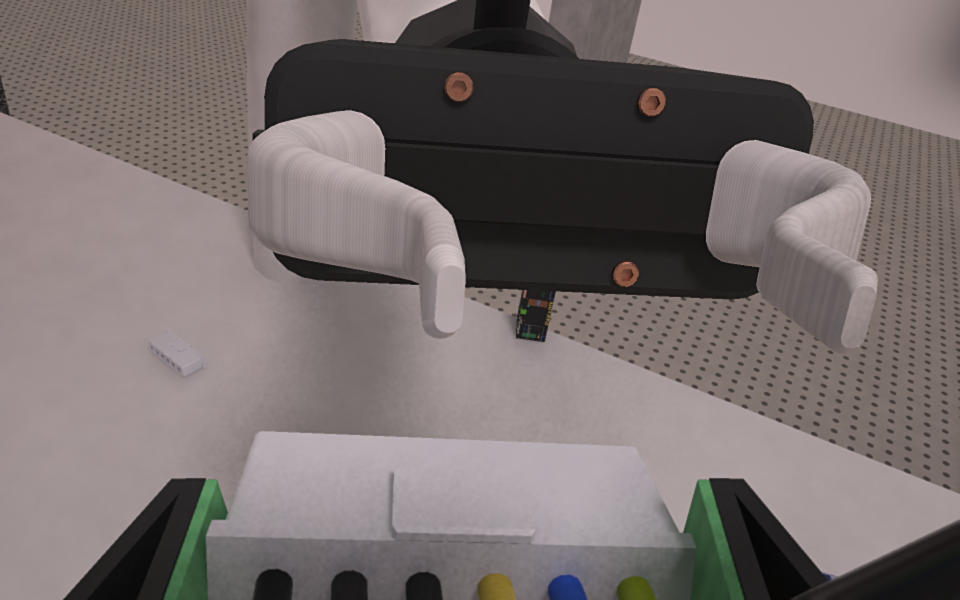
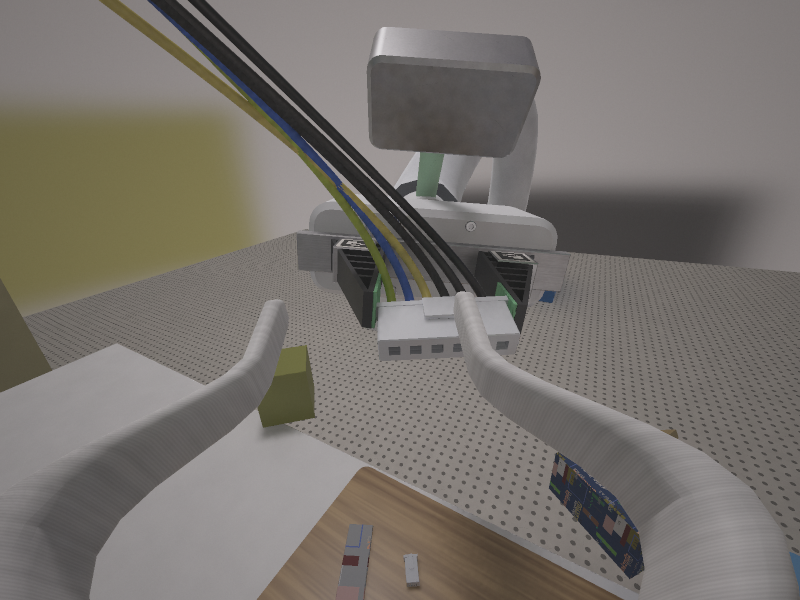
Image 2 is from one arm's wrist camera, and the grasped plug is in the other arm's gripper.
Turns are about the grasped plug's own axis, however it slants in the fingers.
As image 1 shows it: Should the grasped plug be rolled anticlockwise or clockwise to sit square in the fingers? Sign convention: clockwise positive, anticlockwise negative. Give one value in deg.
-6
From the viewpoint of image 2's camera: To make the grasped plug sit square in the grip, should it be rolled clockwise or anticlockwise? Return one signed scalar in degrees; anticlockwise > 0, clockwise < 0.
-6
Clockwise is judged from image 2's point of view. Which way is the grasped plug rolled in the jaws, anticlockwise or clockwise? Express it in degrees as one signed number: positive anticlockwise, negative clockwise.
6
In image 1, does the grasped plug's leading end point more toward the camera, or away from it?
away
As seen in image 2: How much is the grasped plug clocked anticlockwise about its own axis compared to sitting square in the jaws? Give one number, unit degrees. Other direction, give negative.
6
